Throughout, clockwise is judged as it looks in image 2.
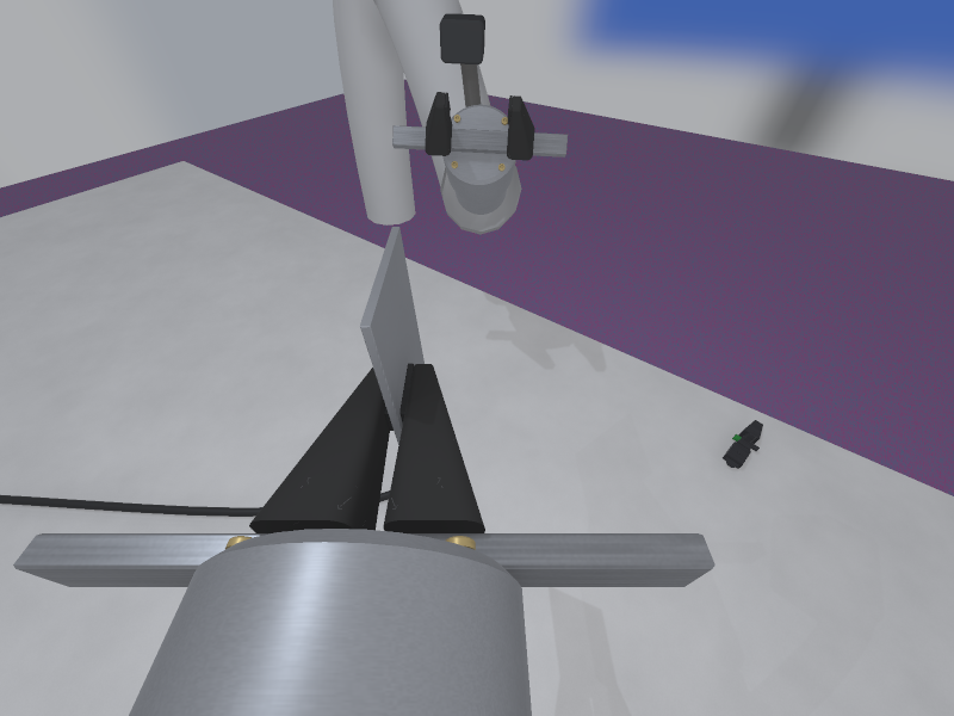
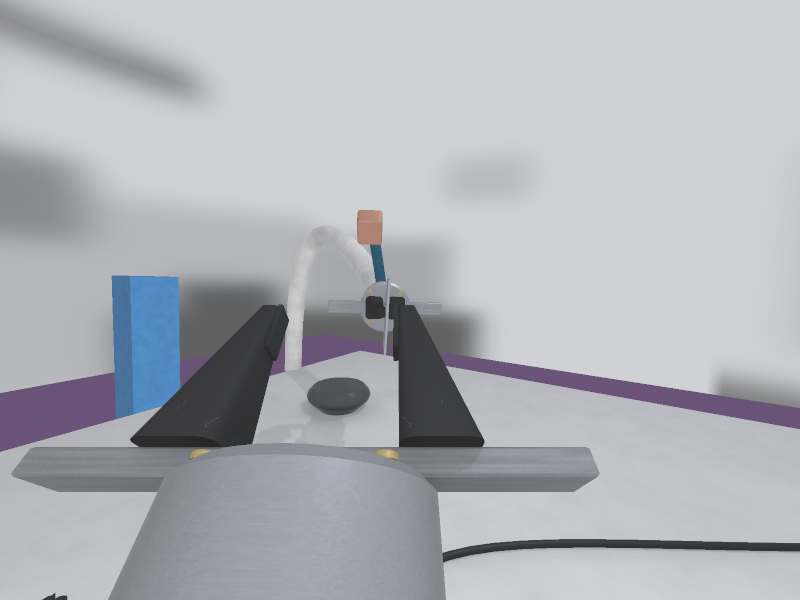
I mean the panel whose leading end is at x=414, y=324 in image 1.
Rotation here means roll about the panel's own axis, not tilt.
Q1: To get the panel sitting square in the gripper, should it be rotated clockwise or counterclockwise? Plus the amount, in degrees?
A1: 2 degrees counterclockwise
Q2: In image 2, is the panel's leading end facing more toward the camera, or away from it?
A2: Toward
